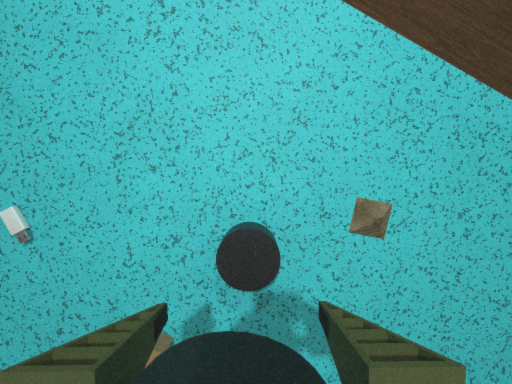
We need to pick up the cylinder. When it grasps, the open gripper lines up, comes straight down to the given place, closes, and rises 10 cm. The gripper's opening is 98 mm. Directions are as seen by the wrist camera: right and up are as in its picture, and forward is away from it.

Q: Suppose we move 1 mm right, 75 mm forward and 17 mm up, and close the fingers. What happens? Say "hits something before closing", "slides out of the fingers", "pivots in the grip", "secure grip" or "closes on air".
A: closes on air

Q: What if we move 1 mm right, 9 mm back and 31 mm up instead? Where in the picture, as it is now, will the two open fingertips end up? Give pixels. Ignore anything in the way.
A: (164, 267) and (324, 265)

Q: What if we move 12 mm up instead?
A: (167, 293) and (318, 291)
